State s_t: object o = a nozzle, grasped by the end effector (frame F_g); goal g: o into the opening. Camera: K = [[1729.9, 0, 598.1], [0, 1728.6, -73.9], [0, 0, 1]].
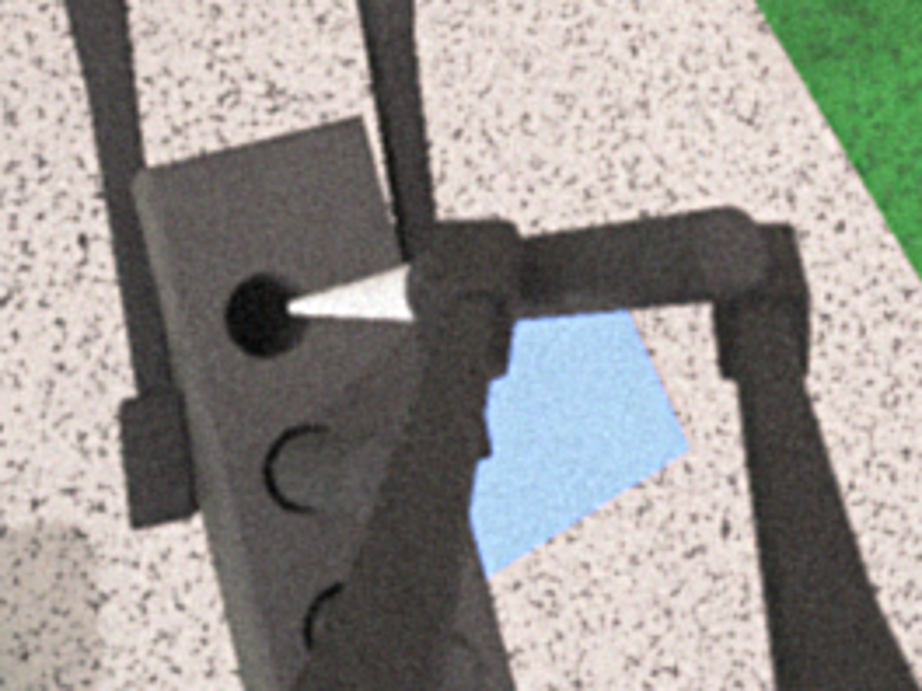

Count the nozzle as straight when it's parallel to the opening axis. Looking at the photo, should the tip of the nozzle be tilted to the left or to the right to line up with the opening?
To the right.
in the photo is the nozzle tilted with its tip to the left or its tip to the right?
left
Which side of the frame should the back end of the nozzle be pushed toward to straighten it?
Left
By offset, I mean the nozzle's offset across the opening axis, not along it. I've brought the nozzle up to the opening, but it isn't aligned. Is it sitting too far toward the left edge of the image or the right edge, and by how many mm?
The right edge, 1 mm
